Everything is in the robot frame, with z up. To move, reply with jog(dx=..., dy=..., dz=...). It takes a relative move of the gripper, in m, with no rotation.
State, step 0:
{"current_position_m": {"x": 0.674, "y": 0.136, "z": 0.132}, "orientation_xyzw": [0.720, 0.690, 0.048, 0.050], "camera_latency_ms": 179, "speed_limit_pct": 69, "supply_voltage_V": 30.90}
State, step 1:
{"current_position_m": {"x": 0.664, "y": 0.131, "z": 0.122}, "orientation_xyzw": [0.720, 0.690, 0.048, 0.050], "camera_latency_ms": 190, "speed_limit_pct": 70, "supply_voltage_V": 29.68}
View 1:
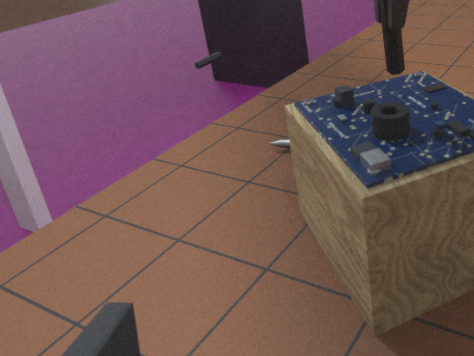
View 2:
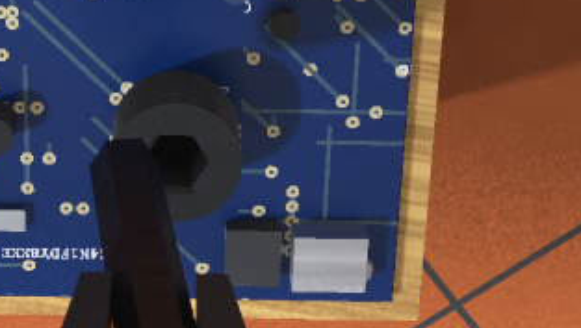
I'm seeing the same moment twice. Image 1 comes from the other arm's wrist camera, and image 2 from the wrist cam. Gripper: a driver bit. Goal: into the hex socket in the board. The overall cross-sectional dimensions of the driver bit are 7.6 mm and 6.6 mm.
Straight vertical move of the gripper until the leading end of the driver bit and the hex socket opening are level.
jog(dx=0.000, dy=0.000, dz=-0.014)
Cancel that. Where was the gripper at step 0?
{"x": 0.674, "y": 0.136, "z": 0.132}
